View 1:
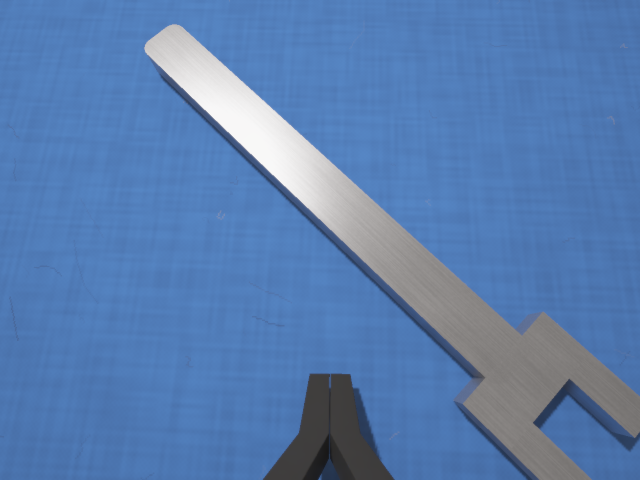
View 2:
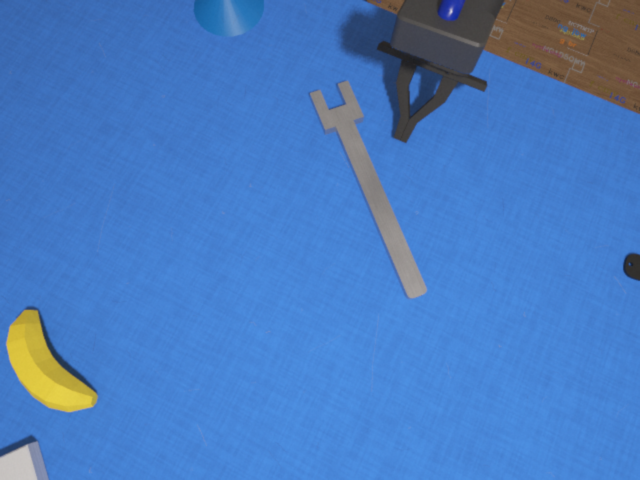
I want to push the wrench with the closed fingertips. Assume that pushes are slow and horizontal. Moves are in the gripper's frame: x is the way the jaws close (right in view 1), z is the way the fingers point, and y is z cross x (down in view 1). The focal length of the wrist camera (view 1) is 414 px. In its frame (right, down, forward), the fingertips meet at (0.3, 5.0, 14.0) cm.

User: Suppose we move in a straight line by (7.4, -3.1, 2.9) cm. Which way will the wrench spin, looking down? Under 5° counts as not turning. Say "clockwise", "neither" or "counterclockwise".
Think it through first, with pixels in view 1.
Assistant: The push goes from (329, 386) to (535, 264).
In view 1, it goes mostly right.
The center of mass is at (370, 237).
The push's line passes below the center of mass.
Pushing right, below the center of mass, turns it counterclockwise.
Answer: counterclockwise

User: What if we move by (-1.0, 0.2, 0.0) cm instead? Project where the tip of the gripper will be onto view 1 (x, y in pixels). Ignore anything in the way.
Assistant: (299, 389)

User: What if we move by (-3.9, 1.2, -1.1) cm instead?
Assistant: (211, 435)
